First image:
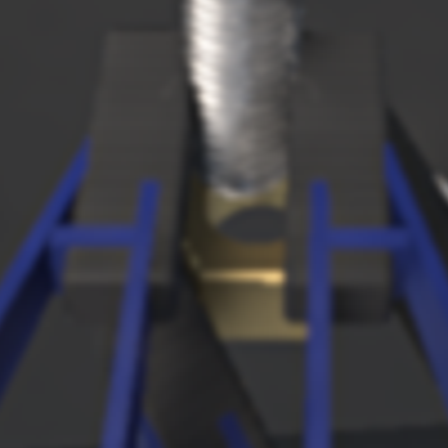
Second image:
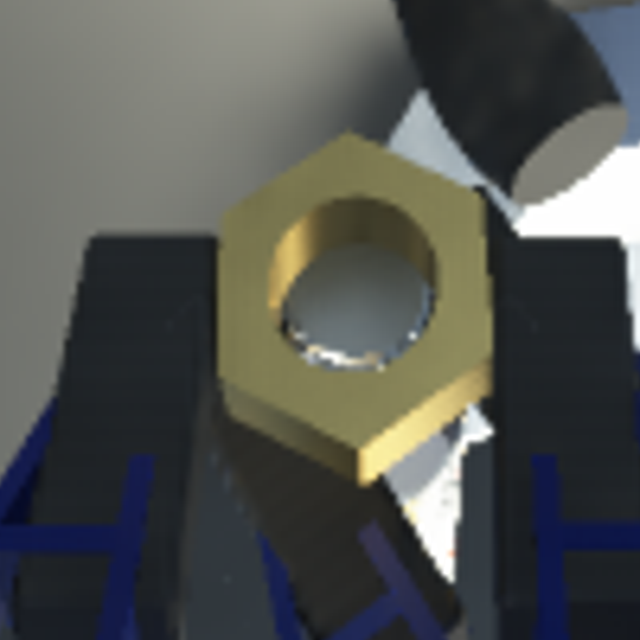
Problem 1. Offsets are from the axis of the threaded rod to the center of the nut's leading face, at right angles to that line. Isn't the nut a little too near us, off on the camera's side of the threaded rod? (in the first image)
Yes

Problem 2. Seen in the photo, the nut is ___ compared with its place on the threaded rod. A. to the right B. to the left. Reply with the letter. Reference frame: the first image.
A

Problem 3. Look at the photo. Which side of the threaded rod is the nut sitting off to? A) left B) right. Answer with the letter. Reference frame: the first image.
B

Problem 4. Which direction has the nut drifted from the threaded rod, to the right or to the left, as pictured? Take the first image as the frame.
It has drifted to the right.
